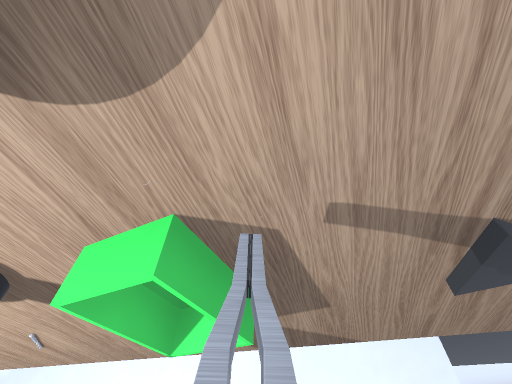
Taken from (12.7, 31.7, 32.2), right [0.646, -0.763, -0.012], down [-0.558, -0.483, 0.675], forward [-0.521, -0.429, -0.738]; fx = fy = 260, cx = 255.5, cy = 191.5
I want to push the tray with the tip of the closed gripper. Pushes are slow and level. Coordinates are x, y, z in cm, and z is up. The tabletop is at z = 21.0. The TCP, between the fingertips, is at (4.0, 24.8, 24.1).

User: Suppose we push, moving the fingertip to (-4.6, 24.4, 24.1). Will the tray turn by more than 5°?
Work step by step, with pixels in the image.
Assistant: The push goes from (250, 244) to (176, 302).
In the image, it goes mostly left.
The center of mass is at (173, 290). Projected to the push's height, it's at (168, 310).
The push's line passes through the center of mass.
Pushing left, through the center of mass, slides it with almost no turn.
Answer: No.

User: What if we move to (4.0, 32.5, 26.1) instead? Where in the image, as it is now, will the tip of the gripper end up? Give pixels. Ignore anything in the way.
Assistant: (71, 202)

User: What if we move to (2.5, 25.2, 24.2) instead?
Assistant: (226, 254)
